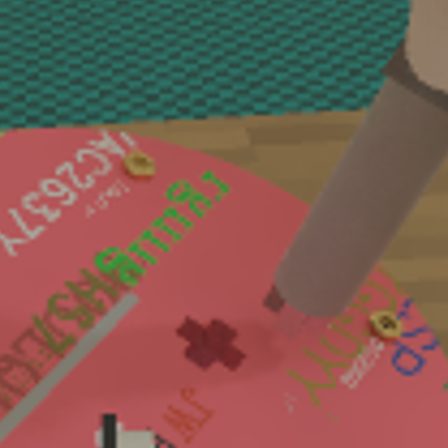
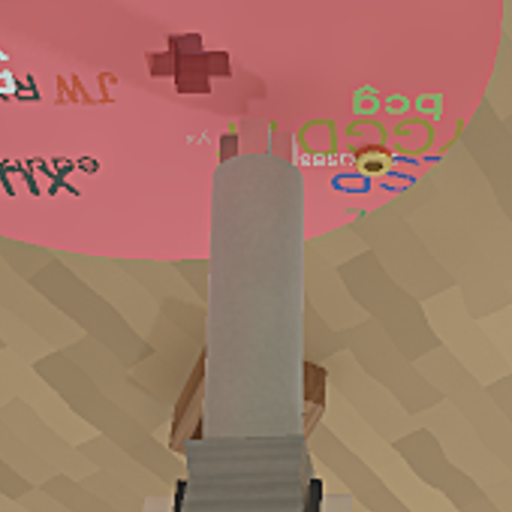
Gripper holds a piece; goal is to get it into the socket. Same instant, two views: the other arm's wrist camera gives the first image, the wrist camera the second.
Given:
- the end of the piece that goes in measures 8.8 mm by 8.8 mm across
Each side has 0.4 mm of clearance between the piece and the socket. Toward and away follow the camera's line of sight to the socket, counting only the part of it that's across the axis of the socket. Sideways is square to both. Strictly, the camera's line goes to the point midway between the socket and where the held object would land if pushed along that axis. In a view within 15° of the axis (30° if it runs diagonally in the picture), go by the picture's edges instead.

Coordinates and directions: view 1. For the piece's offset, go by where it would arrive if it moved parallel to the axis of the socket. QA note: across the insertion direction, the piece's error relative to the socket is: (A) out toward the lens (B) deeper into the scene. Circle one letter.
B

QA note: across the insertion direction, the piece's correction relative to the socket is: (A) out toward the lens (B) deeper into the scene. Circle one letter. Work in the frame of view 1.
A

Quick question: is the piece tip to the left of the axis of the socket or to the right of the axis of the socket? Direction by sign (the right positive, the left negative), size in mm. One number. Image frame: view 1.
8.0

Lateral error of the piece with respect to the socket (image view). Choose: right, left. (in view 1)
Right

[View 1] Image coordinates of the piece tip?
[294, 315]

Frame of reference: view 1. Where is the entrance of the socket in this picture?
[210, 343]

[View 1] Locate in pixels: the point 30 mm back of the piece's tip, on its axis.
[398, 148]

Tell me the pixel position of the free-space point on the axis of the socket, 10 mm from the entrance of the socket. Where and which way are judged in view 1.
[236, 293]

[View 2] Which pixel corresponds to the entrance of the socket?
[188, 64]

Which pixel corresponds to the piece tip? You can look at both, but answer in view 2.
[259, 140]

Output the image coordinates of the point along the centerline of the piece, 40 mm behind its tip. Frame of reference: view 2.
[252, 449]

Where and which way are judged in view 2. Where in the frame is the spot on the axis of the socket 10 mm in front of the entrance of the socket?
[184, 135]

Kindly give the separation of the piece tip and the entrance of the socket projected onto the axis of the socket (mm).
5.3 mm

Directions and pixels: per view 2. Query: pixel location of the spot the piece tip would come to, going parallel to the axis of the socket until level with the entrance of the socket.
[260, 104]

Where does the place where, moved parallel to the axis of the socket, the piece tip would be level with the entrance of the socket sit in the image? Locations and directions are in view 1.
[279, 341]
